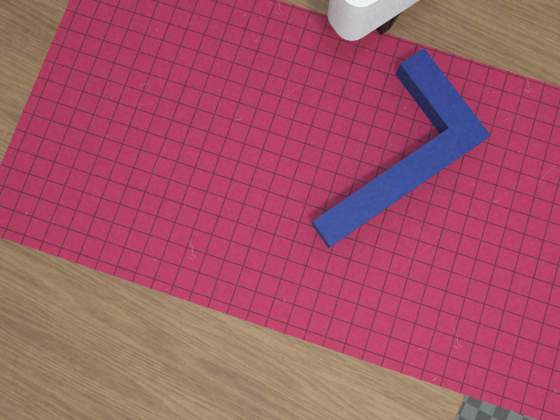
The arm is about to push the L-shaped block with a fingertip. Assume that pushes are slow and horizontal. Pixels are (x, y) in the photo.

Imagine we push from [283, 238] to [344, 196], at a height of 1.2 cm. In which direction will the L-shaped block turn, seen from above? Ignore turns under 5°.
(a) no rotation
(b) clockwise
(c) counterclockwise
a
